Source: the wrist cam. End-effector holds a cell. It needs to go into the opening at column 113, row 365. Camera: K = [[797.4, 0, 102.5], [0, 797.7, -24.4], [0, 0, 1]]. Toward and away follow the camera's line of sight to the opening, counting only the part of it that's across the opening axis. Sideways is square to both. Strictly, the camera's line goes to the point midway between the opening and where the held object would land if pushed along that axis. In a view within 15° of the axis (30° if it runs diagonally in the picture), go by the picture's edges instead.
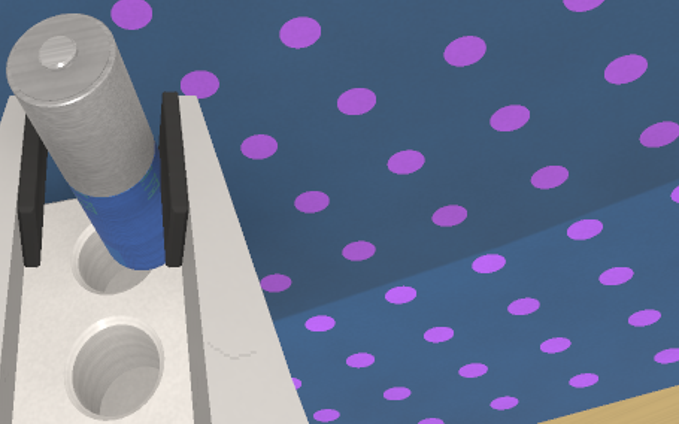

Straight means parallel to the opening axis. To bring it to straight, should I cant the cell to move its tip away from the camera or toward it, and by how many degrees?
Tip toward the camera, 11°
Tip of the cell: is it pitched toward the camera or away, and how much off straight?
Away, 11°
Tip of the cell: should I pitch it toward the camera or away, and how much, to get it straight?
Toward, 11°
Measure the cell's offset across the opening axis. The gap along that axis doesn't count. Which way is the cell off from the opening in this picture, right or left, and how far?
Right, 15.8 mm
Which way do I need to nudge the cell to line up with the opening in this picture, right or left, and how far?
Left, 15.8 mm
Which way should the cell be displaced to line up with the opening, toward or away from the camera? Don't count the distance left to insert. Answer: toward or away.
toward
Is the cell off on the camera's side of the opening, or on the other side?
the other side
